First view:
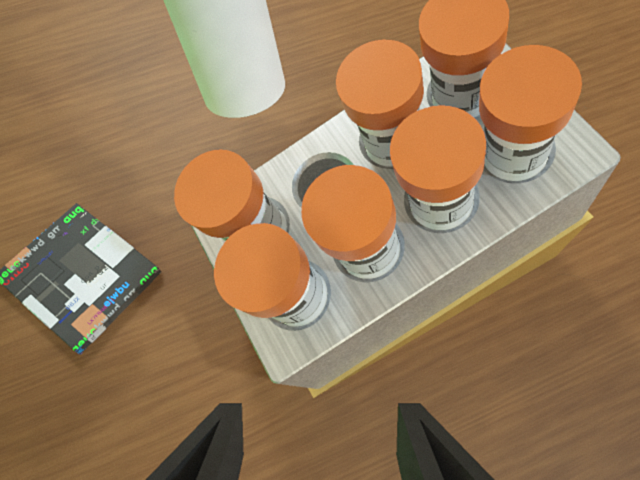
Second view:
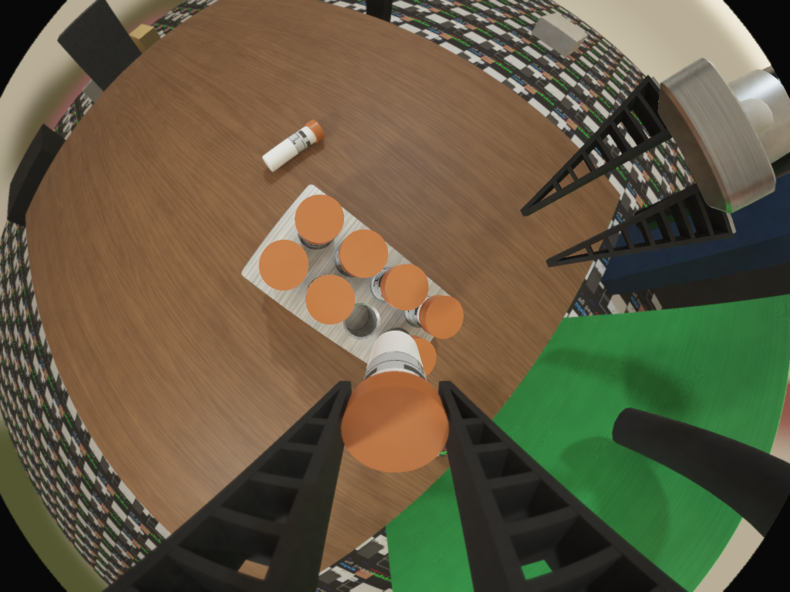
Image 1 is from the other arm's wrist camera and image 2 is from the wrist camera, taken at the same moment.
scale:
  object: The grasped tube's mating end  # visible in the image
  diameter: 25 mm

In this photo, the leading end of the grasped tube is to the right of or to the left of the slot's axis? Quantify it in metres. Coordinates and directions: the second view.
0.003 m right
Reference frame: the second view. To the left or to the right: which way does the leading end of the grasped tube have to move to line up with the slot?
left
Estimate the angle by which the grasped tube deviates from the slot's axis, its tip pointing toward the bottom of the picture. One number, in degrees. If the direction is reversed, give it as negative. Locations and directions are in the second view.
-1
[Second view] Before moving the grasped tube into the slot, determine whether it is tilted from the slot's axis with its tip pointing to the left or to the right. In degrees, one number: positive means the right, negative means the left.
18
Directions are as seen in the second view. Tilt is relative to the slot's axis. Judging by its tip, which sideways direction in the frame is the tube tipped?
Right
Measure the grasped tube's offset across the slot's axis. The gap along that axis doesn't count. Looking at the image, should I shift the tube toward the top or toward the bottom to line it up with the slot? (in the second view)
Shift it toward the top of the image.
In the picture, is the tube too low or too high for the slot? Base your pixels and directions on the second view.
It's too low in the picture.
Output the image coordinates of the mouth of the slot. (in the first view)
(324, 183)
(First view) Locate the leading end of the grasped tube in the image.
(245, 92)
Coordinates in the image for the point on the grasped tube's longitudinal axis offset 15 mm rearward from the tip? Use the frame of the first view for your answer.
(231, 48)
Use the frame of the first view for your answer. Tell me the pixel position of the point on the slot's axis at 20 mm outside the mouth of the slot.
(312, 162)
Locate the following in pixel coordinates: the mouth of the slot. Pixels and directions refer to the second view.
(361, 321)
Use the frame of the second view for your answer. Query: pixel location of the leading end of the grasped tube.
(395, 352)
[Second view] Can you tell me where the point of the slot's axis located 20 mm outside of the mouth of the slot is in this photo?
(367, 325)
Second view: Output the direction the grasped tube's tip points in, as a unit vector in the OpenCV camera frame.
[0.00, -0.09, 1.00]
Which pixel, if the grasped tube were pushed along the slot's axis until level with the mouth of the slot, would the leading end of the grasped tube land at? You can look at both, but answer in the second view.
(366, 329)
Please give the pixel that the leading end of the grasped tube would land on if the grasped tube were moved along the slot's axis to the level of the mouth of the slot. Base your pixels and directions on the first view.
(308, 186)
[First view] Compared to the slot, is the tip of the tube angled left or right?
Left.
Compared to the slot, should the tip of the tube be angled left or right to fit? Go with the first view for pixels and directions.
Right.
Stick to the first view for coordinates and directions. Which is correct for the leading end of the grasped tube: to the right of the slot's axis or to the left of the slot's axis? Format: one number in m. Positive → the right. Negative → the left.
-0.007
